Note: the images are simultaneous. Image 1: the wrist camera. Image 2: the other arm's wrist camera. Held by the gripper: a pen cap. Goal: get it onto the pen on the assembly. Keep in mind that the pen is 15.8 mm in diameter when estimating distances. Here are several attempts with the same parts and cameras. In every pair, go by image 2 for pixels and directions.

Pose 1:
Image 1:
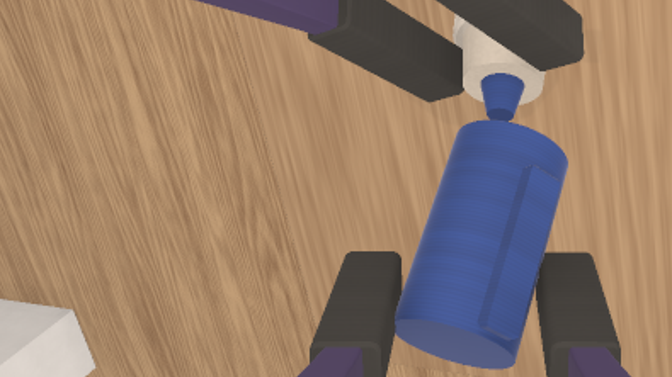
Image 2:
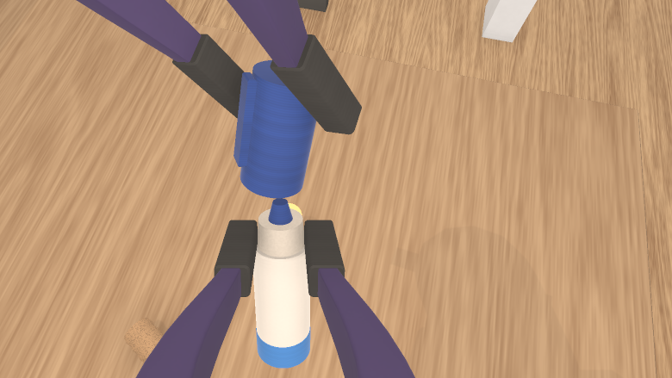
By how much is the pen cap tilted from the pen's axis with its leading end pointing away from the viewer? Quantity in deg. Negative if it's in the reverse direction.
7
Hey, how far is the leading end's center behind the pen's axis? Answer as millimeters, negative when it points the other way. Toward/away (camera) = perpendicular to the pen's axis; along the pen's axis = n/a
1
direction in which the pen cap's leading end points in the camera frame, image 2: [-0.15, 0.83, 0.53]
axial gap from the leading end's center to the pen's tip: 7 mm

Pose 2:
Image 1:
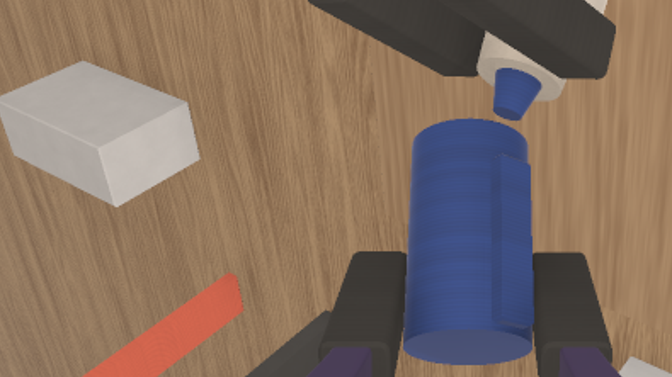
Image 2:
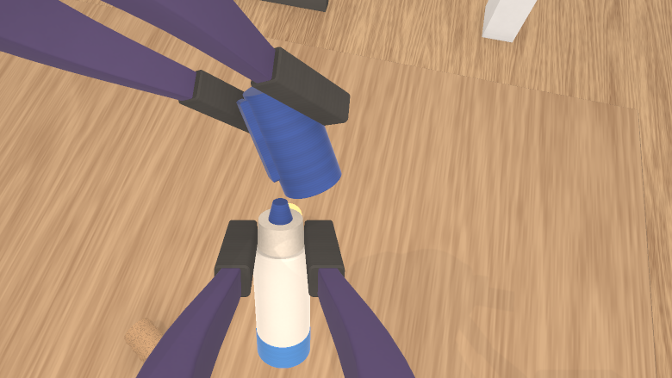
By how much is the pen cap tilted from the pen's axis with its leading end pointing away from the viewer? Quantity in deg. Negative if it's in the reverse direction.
-2
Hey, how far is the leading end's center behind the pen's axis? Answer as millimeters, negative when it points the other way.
6
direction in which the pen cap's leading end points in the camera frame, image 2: [0.35, 0.86, 0.37]
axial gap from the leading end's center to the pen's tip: 3 mm

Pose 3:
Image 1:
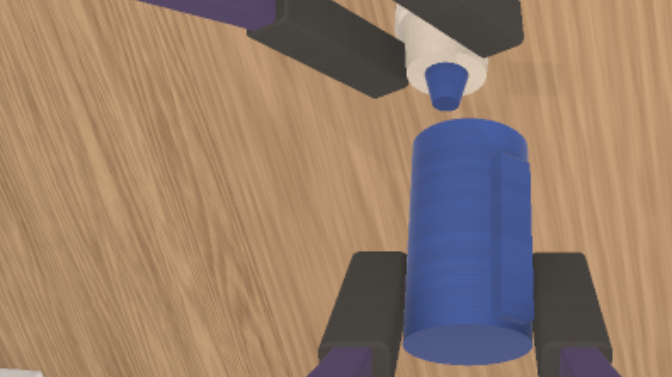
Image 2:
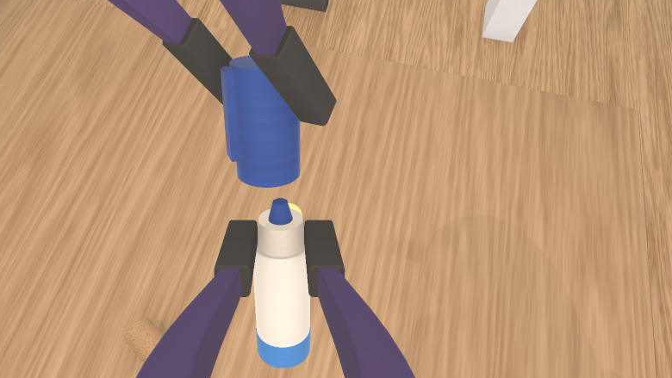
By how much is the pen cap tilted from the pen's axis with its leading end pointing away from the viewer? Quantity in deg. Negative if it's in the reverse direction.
0
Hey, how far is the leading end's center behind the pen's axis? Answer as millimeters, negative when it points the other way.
3
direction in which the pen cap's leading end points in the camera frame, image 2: [0.02, 0.90, 0.44]
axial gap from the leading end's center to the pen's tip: 9 mm

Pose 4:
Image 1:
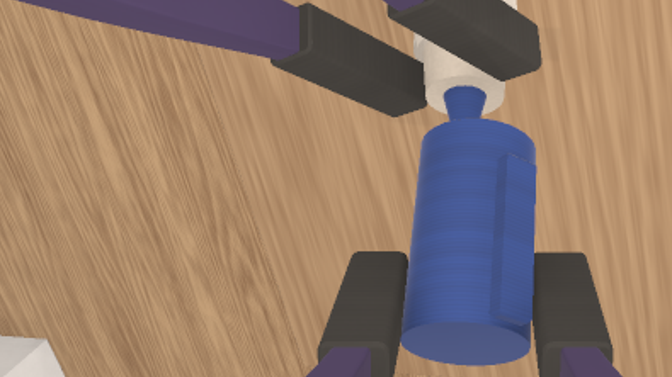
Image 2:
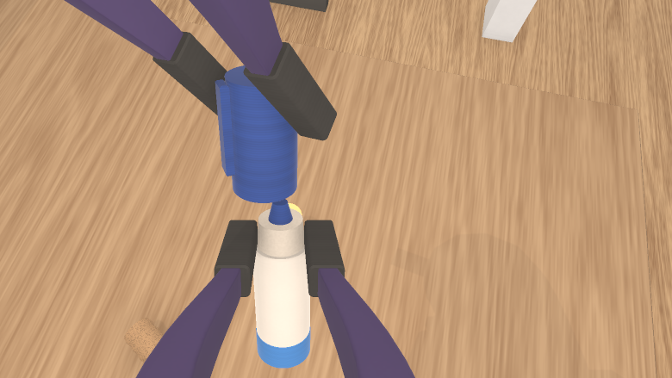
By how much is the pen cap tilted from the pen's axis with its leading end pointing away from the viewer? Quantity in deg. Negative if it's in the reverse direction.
4
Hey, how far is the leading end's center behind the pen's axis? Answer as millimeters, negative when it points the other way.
-2
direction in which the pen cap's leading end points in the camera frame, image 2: [0.00, 0.86, 0.50]
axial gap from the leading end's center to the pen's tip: 7 mm

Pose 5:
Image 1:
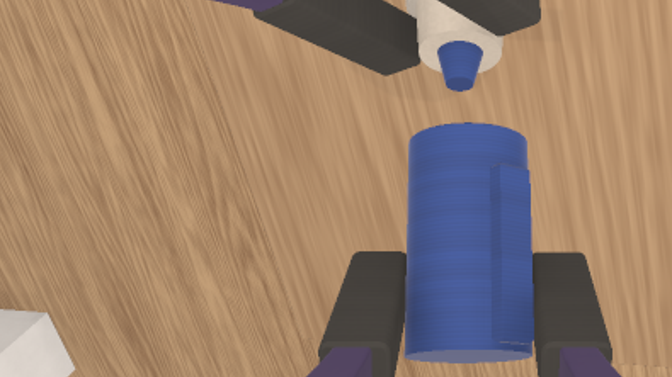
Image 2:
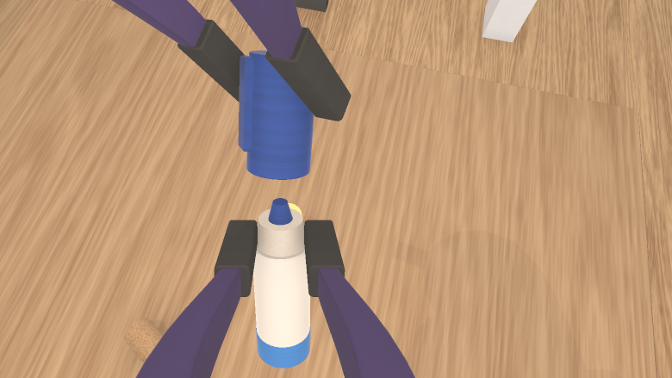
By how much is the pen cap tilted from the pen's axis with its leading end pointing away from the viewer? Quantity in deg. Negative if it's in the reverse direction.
-7
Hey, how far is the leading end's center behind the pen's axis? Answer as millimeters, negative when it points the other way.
2
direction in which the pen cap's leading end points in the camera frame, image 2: [-0.05, 0.94, 0.33]
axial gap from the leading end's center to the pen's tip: 10 mm
